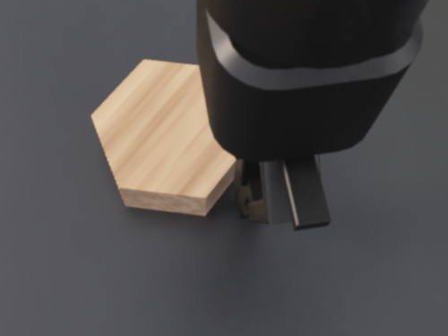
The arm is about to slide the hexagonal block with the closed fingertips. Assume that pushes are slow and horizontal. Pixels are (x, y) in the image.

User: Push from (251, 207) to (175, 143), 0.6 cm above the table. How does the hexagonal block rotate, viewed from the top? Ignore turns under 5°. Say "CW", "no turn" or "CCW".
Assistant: no turn
